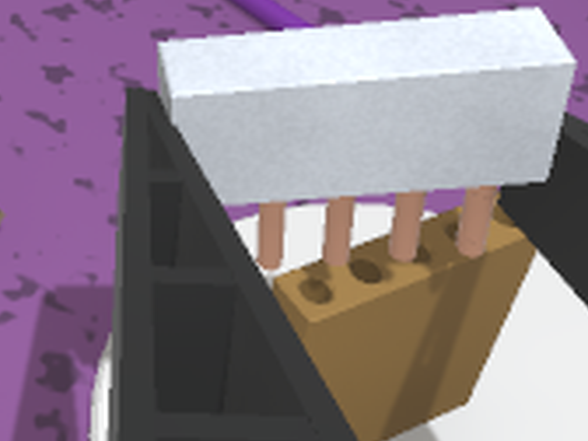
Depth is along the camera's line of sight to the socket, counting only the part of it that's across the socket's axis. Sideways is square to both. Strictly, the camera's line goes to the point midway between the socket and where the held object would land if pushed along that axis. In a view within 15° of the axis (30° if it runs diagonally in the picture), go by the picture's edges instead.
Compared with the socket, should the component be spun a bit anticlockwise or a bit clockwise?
anticlockwise
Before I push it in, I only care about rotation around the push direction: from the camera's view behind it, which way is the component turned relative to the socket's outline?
Clockwise
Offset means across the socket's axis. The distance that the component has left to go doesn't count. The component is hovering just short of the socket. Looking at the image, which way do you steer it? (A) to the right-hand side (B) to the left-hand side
A
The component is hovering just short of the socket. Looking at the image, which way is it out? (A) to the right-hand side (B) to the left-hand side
B
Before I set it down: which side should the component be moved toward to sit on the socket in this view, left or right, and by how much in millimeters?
Right, 8.4 millimeters
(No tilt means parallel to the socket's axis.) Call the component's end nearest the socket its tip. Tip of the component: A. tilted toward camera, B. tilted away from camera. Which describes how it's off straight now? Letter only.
B
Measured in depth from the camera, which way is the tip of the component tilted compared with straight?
Away from the camera
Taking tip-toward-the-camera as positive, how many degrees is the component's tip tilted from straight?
-5 degrees
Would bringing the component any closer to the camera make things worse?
Yes
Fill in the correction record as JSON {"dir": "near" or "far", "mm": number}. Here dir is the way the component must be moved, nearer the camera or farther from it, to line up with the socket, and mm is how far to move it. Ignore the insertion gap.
{"dir": "far", "mm": 12.2}
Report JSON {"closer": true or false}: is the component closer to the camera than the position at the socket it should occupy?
{"closer": true}
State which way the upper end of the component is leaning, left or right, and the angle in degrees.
Left, 7 degrees
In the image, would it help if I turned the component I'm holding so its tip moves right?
No
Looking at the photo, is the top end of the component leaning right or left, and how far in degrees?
Left, 7°
